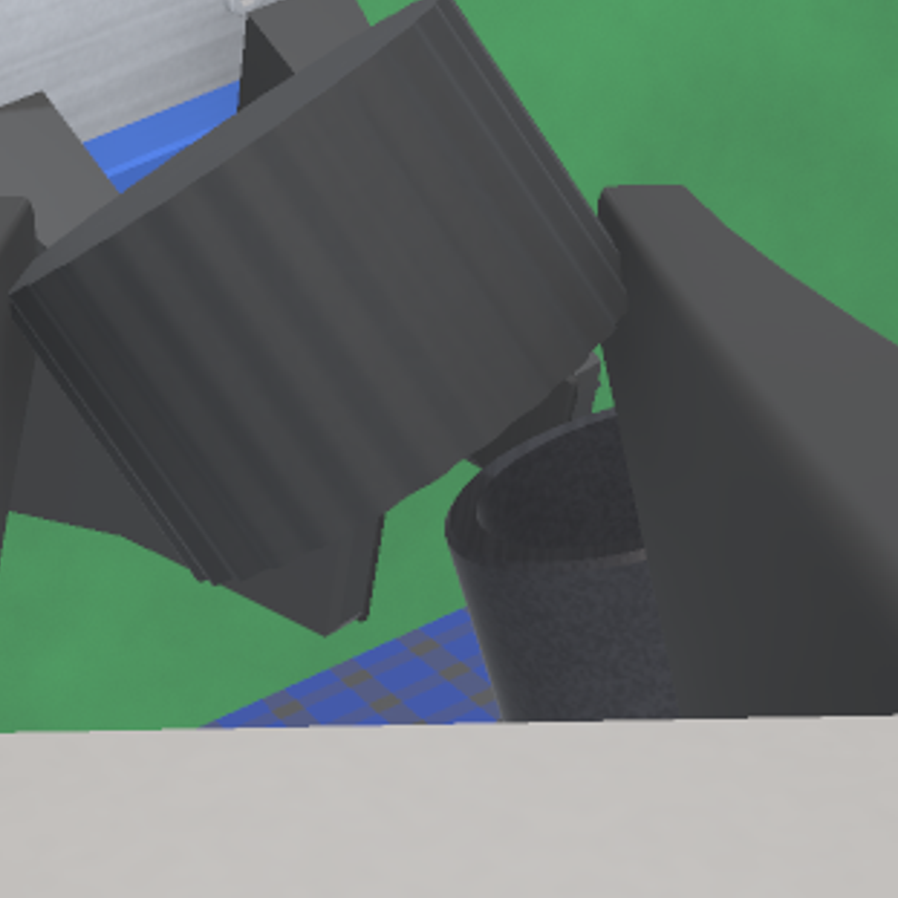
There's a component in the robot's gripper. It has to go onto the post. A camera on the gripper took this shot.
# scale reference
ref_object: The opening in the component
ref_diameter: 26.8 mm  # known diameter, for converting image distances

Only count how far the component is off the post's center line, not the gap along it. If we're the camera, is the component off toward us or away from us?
toward us
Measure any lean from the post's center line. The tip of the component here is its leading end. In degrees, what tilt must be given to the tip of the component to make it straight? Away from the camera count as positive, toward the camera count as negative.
+6°
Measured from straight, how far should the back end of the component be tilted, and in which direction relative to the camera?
6°, toward the camera
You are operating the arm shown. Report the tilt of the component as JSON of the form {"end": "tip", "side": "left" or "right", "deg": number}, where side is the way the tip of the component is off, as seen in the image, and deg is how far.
{"end": "tip", "side": "right", "deg": 17}
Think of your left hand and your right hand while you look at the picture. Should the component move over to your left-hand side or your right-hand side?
It should move over to the right-hand side.
